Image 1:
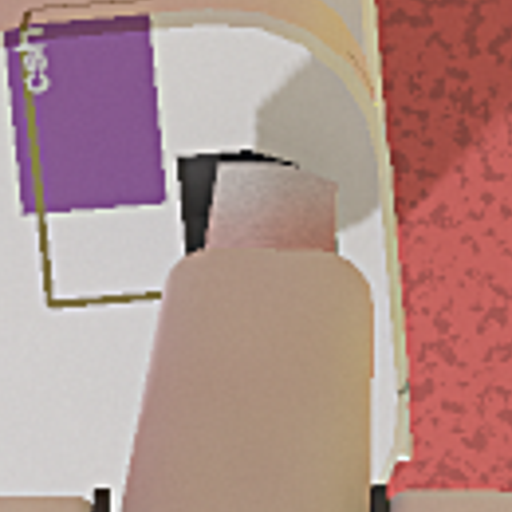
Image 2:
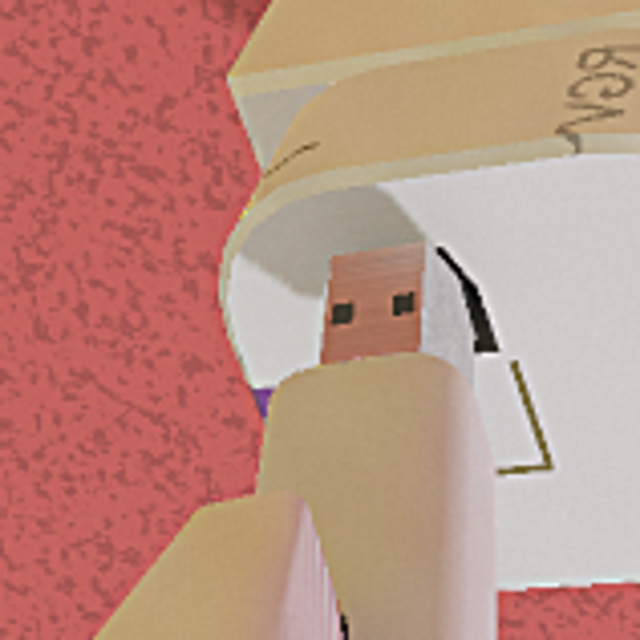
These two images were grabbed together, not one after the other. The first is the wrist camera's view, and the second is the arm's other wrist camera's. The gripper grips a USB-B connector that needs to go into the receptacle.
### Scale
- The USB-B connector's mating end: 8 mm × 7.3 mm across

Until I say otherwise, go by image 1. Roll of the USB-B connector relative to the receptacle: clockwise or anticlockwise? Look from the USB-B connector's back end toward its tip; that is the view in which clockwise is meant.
Clockwise
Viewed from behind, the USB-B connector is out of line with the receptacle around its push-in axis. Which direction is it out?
Clockwise
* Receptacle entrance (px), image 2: x=416, y=306
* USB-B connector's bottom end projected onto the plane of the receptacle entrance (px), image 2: x=401, y=275
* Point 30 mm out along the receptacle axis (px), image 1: x=247, y=430
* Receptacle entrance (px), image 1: x=242, y=215
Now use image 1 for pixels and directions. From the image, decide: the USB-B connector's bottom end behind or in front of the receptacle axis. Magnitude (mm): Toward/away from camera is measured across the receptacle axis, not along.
0.3 mm in front
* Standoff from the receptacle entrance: 2.0 mm
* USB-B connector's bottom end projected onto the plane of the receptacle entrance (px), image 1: x=278, y=209
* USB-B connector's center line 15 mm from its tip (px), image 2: x=380, y=476
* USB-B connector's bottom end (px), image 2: x=394, y=295
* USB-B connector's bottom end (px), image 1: x=279, y=220
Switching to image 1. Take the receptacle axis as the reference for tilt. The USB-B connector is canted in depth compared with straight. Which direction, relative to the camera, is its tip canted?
Toward the camera
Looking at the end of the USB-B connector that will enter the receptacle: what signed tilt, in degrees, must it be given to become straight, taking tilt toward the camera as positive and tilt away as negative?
-10°
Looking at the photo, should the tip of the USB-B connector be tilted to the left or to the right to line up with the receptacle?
To the left.
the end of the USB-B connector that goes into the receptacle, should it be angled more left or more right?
left
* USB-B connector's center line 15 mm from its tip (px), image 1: x=265, y=361
